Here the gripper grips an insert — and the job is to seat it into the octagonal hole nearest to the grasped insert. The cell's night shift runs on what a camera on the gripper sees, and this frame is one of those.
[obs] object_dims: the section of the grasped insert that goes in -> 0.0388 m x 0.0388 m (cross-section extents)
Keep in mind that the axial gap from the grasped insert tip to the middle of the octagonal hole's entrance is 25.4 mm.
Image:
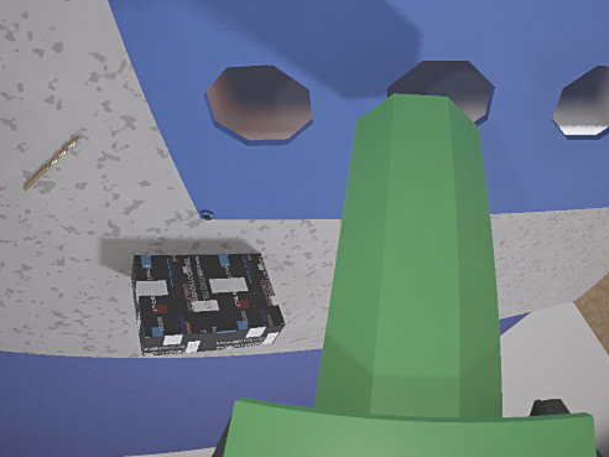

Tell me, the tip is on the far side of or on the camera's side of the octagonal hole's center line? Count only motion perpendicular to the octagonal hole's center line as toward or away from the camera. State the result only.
camera's side
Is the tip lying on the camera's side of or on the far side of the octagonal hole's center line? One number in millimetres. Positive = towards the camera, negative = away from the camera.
9.7
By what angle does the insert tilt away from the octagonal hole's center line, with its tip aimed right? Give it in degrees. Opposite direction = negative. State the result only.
6
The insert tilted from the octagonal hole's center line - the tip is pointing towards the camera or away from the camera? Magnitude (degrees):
away, 3 degrees
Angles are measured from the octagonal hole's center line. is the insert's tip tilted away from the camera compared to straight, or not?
yes
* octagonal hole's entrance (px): (440, 104)
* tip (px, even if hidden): (416, 139)
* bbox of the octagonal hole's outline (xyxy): [386, 60, 493, 142]
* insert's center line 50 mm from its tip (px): (413, 275)
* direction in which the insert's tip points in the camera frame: [0.11, -0.72, 0.68]
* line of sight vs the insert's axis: 44 degrees
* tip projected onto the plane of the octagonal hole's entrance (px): (408, 90)
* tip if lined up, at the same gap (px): (450, 153)
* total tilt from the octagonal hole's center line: 6 degrees
